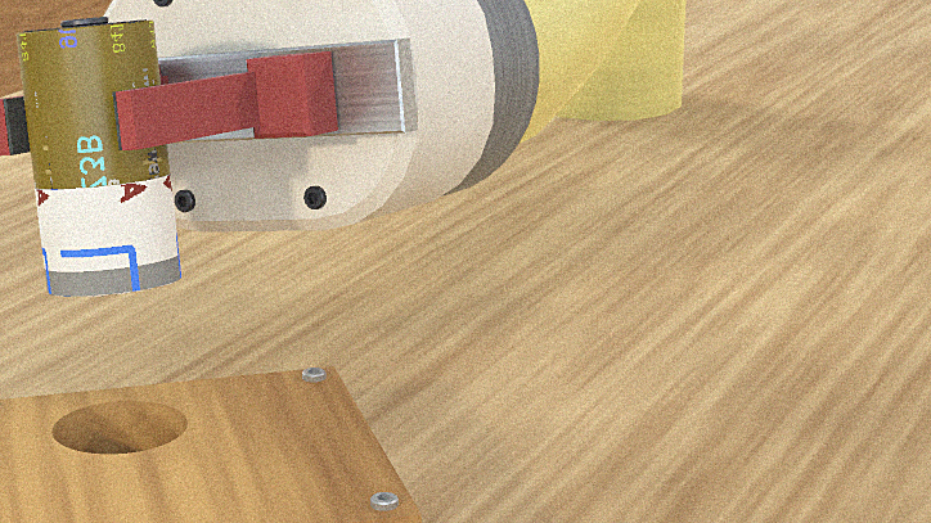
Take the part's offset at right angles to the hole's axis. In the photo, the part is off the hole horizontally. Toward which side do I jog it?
The left side
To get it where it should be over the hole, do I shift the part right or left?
left
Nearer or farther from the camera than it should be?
nearer
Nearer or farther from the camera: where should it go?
farther
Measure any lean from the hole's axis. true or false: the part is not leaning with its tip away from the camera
true
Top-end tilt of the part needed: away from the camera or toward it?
The top end needs tilting 10° toward the camera.
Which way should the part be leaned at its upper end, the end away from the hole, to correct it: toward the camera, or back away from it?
Toward the camera
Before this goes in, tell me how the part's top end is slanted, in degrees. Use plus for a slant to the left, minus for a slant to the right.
+3°
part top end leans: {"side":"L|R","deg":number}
{"side":"L","deg":3}
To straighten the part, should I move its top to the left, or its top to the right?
Top to the right
